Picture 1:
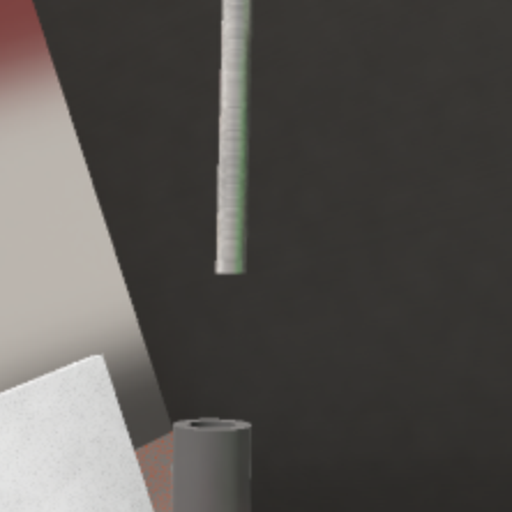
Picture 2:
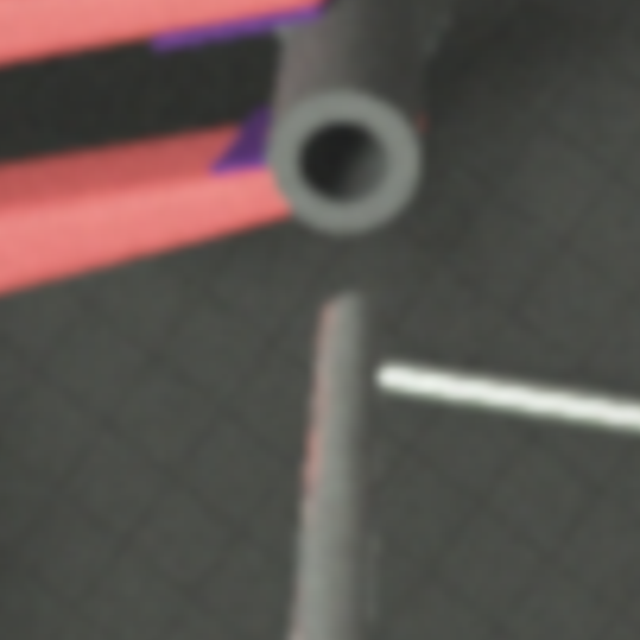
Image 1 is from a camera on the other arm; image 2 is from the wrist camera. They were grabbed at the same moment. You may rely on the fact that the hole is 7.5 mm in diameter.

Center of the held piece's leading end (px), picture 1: x=231, y=273
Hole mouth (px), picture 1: x=212, y=424
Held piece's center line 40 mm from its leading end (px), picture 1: x=237, y=16
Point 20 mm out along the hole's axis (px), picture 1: x=214, y=294
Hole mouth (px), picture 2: x=342, y=162
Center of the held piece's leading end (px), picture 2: x=354, y=323
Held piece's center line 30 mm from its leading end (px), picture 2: x=338, y=547
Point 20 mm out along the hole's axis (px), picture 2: x=330, y=278
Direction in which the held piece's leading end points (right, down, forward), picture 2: [0.00, -0.34, 0.94]
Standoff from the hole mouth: 23 mm
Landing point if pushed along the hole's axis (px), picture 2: x=366, y=184
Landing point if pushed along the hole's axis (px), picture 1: x=228, y=423
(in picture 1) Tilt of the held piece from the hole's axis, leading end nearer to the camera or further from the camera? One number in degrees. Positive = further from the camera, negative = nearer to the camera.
0
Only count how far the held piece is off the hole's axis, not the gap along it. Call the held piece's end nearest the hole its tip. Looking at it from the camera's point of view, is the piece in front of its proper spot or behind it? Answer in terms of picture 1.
behind
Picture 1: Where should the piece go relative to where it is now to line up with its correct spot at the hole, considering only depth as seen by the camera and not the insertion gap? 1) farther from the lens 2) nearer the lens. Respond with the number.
2
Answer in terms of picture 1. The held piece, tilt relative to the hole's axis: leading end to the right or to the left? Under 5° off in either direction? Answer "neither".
neither
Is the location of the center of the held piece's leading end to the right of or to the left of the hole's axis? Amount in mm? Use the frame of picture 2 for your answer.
Right, 2 mm
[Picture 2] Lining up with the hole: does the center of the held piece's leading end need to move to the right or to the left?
Left
